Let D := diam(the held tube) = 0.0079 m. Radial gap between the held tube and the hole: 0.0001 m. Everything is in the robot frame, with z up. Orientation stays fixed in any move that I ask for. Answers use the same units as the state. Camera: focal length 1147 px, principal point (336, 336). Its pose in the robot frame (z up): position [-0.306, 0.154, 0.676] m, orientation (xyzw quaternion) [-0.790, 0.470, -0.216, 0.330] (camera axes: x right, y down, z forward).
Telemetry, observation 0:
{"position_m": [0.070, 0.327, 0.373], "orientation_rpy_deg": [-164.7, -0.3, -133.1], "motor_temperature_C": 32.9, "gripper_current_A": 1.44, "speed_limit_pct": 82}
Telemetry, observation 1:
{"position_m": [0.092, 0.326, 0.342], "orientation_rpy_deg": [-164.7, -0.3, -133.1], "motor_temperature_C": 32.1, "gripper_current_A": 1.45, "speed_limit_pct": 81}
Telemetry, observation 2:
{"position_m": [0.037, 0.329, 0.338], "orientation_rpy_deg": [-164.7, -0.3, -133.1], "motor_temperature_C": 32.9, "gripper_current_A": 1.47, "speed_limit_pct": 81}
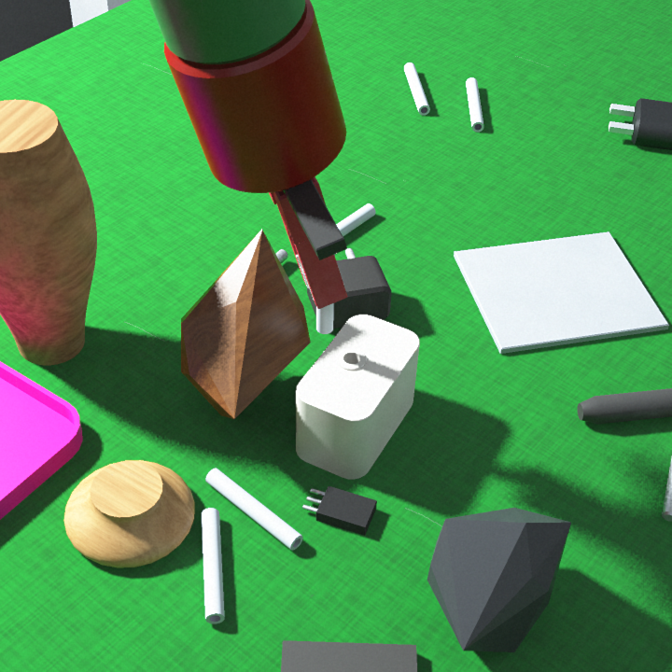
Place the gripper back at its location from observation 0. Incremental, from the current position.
[0.033, -0.002, 0.035]

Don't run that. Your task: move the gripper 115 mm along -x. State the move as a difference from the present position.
[-0.115, 0.000, 0.000]

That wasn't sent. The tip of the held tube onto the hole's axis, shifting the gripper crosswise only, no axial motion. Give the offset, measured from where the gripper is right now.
[0.001, -0.014, 0.000]
